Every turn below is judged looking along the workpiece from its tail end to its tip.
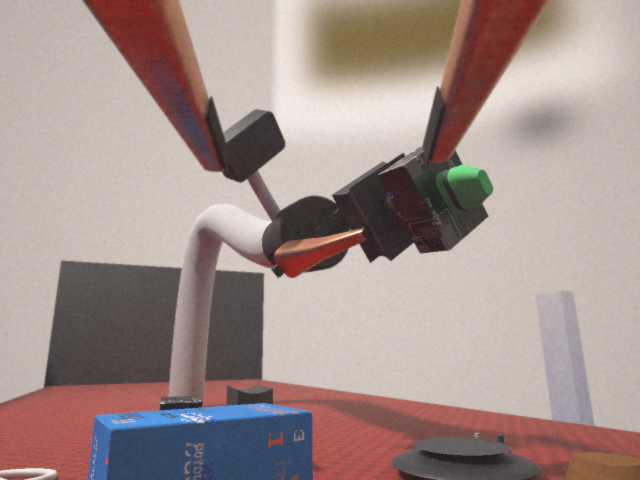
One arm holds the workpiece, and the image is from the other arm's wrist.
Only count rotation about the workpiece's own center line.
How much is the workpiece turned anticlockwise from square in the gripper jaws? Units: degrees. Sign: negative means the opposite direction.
7

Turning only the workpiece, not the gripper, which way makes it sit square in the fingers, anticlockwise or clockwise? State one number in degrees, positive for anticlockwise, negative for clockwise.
-7
